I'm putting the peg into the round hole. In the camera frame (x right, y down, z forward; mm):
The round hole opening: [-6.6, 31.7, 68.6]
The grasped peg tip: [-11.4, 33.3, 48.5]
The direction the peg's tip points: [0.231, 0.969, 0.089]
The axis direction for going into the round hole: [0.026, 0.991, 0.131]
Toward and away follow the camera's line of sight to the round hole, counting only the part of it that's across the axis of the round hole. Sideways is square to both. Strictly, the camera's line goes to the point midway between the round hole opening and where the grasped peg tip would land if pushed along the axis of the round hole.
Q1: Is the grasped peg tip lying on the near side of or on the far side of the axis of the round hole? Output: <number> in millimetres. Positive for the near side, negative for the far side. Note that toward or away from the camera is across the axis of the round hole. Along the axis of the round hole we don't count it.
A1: 19.0
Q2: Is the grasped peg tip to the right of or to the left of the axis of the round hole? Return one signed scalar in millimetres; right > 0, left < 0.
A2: -8.4
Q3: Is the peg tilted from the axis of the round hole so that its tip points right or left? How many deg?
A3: 11° right
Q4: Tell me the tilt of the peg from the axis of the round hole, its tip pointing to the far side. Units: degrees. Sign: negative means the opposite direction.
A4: -4
